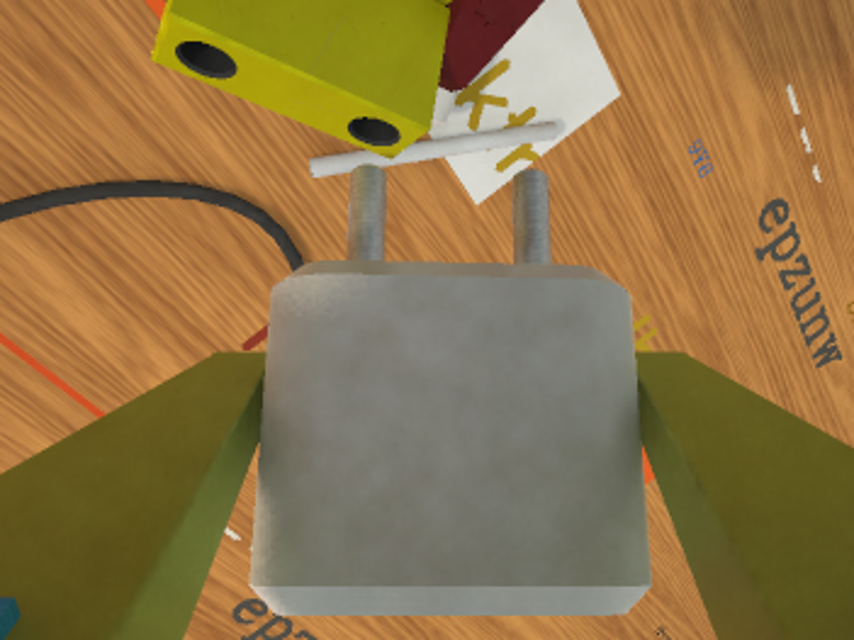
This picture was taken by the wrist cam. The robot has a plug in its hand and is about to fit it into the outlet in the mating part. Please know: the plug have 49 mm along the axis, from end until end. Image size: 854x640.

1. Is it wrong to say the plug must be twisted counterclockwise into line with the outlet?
Yes
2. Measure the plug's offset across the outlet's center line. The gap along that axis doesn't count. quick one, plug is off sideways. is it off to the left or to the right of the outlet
to the right
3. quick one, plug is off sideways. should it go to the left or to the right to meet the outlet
to the left
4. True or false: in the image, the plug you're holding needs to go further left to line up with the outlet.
True
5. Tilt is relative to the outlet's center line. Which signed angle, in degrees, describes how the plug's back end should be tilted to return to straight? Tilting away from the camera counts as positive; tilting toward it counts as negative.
+4°
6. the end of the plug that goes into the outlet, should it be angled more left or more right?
right
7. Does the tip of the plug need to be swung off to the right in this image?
Yes.
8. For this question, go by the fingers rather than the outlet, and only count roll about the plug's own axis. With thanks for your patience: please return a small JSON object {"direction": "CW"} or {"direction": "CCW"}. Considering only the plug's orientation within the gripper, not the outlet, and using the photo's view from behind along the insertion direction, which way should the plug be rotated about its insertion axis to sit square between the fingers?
{"direction": "CCW"}
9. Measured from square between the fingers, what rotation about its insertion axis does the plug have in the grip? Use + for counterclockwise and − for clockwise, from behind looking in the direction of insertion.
-3°
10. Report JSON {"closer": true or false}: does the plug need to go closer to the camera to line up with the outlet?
{"closer": true}
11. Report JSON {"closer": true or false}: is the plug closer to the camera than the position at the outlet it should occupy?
{"closer": false}
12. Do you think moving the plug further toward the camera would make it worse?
No
